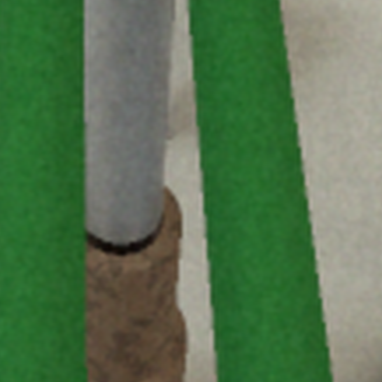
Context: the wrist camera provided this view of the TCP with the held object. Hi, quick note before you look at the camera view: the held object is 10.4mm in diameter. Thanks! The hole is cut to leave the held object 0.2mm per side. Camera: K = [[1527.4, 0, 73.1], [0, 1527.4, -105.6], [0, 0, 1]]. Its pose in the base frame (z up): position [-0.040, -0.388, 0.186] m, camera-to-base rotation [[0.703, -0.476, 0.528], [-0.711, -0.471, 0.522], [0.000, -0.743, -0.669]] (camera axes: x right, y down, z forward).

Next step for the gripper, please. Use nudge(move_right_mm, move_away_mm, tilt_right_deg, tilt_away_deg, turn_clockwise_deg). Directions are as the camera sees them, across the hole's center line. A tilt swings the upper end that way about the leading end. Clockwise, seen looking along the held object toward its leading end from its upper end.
nudge(0.0, 0.2, 0, 0, 0)
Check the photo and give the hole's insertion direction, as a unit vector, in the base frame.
[0.00, 0.00, -1.00]
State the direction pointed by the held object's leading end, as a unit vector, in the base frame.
[0.00, 0.00, -1.00]
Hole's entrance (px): (119, 218)
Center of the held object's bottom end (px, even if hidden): (120, 213)
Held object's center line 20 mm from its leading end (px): (123, 108)
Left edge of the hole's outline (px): (76, 216)
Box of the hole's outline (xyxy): [76, 183, 163, 255]
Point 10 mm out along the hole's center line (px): (121, 169)
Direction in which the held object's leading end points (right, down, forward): [0.00, 0.75, 0.67]
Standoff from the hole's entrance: 1 mm
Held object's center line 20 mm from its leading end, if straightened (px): (123, 109)
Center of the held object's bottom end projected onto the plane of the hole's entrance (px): (119, 220)
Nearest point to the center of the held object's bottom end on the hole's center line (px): (119, 211)
